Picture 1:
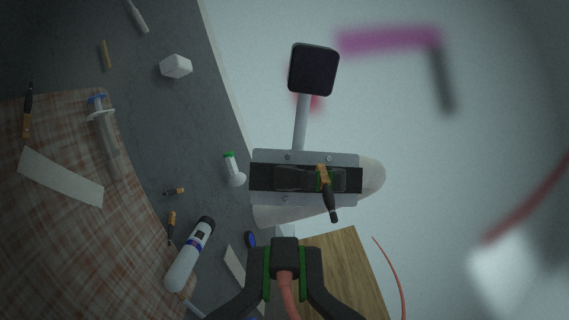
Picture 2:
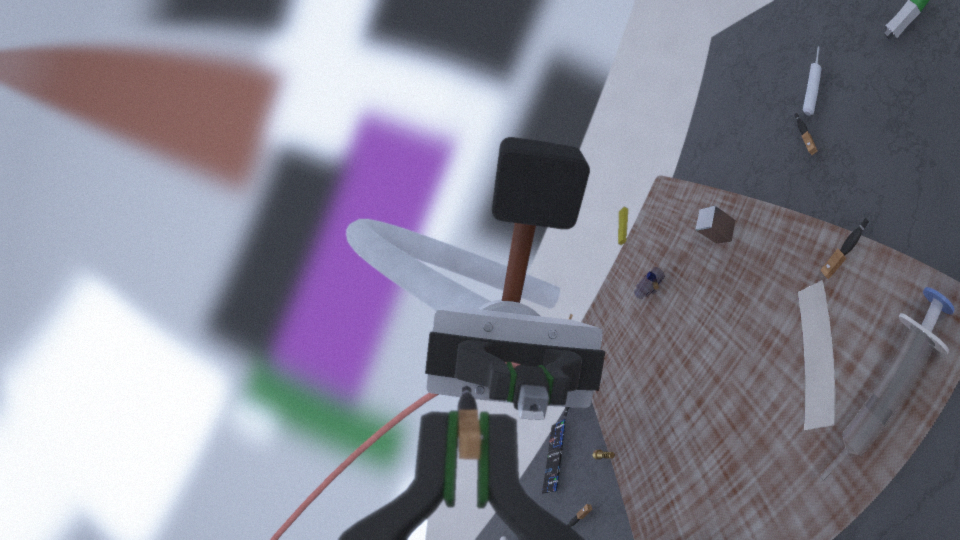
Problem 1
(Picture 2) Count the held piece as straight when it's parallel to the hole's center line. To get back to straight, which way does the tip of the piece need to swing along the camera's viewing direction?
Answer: Toward the camera

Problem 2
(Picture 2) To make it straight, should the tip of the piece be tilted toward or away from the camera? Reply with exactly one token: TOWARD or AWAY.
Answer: TOWARD

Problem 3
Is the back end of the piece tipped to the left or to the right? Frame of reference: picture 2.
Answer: right

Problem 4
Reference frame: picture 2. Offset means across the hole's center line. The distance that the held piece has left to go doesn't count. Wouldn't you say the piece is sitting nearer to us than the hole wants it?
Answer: Yes

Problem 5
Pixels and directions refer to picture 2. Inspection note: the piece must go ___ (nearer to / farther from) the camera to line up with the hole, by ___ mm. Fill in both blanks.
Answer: Farther from, 9.6 mm

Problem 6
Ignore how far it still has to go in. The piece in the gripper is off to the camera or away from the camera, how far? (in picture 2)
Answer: To the camera, 9.6 mm.

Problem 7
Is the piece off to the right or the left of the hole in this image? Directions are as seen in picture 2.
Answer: The left

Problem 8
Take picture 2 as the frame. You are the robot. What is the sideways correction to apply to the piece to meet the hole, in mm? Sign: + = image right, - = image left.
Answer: +22.4 mm

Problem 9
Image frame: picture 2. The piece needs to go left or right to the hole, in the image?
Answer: Right
